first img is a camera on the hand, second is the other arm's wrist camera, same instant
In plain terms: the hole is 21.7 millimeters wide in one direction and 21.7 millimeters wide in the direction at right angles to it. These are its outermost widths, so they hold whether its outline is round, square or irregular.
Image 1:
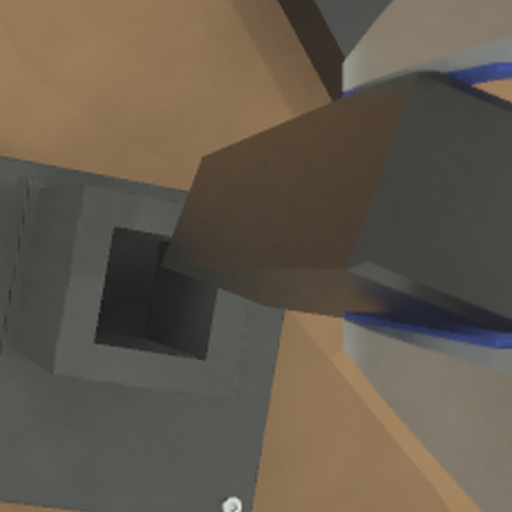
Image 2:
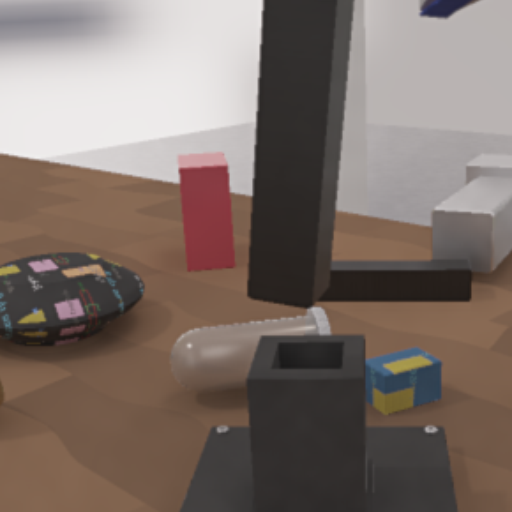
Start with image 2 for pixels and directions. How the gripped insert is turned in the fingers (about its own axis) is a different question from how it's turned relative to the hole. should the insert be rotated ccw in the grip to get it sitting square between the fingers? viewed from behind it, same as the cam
yes
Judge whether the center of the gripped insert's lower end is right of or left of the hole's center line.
left
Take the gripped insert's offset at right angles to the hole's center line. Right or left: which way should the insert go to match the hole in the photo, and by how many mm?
Right, 5 mm
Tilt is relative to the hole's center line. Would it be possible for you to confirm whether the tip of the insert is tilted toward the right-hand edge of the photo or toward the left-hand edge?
It is tilted toward the left-hand edge.
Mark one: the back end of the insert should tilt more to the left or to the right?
left
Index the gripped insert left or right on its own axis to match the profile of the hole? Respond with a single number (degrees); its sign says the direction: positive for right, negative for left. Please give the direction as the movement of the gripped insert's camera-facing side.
+11
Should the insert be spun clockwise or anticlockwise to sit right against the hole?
anticlockwise
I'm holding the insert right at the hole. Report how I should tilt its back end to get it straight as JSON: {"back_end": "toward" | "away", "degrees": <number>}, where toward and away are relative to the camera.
{"back_end": "away", "degrees": 2}
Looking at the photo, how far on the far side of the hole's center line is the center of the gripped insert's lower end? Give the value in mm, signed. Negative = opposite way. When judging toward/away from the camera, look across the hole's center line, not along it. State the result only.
-12
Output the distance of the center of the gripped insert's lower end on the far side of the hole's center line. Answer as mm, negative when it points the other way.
-12
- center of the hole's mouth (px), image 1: [160, 294]
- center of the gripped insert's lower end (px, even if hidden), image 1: [233, 232]
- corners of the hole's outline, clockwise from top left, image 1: [113, 226], [225, 246], [205, 360], [93, 343]
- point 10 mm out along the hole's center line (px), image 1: [174, 297]
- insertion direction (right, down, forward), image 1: [-0.26, 0.00, 0.97]
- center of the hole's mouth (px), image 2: [308, 354]
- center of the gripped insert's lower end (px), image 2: [288, 294]
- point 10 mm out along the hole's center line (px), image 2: [307, 325]
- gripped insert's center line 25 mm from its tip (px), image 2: [294, 212]
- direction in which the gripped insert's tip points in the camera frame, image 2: [-0.07, 0.93, 0.35]
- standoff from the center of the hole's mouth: 25 mm
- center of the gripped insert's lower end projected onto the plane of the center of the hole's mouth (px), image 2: [292, 371]
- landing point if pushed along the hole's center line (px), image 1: [192, 230]
